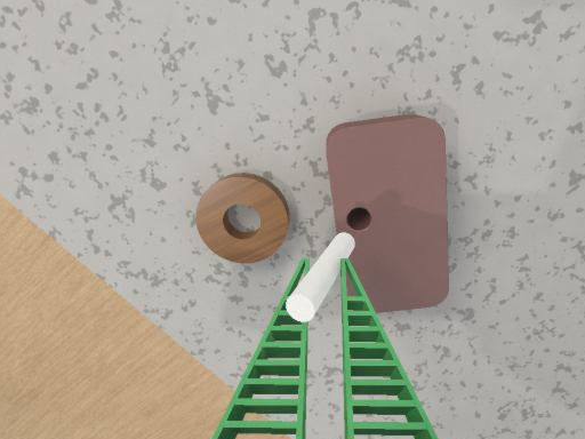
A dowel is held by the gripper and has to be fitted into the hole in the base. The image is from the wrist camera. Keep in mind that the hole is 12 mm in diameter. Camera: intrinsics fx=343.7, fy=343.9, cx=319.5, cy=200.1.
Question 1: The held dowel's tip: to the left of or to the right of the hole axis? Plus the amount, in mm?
Left, 8.8 mm
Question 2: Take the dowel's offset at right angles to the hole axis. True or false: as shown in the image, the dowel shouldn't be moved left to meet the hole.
True
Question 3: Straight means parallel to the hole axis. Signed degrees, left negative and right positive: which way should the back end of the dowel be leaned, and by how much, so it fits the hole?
+18°
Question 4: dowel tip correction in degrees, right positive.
-18
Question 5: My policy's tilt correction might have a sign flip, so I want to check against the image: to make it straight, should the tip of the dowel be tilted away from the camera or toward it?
The tip should be tilted toward the camera.
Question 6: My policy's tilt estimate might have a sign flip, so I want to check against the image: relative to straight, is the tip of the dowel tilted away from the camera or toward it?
The tip is tilted away from the camera.
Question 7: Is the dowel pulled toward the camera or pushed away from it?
pushed
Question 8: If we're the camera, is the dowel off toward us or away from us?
away from us
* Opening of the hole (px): [359, 219]
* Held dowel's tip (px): [344, 242]
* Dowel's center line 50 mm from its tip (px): [302, 304]
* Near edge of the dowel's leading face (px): [342, 232]
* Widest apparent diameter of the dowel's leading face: 21 px
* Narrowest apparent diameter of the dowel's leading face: 19 px
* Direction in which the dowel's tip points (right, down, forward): [0.32, -0.27, 0.91]
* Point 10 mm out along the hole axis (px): [361, 227]
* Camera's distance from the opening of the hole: 17.2 cm
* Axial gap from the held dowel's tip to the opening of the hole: 20.7 mm
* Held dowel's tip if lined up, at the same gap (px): [363, 236]
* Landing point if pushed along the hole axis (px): [342, 225]
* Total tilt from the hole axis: 18°
